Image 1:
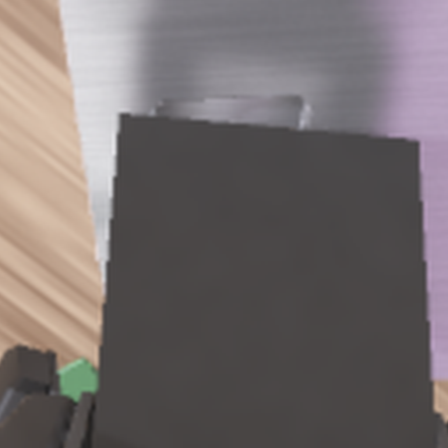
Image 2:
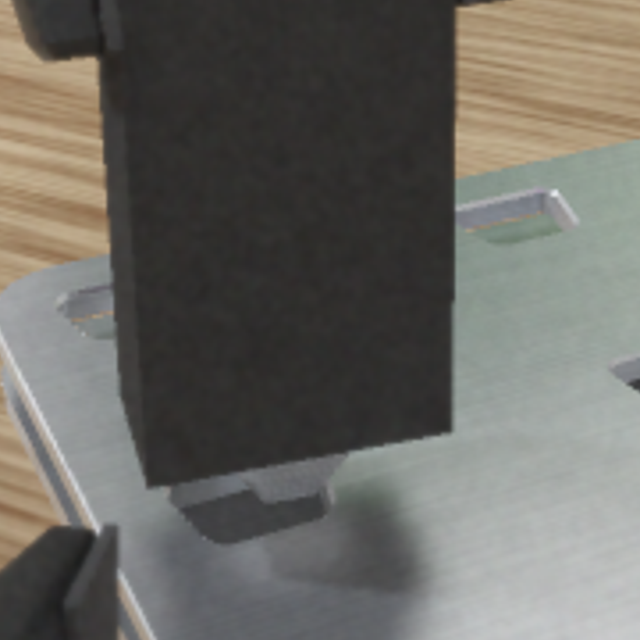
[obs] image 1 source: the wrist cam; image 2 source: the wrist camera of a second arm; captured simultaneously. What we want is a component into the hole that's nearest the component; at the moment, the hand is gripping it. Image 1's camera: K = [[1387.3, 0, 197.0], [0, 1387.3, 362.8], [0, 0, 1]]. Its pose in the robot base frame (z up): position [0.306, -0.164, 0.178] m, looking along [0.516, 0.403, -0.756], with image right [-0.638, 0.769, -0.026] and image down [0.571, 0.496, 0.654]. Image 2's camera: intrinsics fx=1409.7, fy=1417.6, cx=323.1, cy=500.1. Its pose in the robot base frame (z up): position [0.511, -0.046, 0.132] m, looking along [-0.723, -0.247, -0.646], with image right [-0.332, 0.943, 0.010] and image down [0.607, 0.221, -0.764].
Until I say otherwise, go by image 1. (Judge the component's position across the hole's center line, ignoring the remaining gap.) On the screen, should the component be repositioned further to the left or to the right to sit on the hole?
It should be repositioned further to the left.
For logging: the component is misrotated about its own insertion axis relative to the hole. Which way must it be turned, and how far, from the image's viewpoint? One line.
counterclockwise 9 degrees
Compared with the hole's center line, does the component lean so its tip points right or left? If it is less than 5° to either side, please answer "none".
none
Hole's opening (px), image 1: (231, 144)
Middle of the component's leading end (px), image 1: (261, 142)
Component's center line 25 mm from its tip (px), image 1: (260, 251)
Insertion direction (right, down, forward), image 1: [0.03, -0.65, 0.76]
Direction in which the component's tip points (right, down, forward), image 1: [0.04, -0.66, 0.75]
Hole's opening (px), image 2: (256, 495)
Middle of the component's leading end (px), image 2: (285, 484)
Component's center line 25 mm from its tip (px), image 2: (280, 321)
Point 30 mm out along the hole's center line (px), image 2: (251, 293)
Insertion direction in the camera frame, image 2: [-0.01, 0.76, 0.65]
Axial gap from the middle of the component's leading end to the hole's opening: 0 mm
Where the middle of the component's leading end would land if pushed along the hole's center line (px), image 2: (285, 486)
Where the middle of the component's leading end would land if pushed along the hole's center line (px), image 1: (261, 141)
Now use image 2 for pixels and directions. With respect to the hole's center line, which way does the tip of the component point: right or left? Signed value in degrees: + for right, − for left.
1
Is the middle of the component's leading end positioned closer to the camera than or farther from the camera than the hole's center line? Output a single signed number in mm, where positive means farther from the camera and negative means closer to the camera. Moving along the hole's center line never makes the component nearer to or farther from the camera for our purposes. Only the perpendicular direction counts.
2
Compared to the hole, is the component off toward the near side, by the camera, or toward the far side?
Toward the far side, 2 mm.
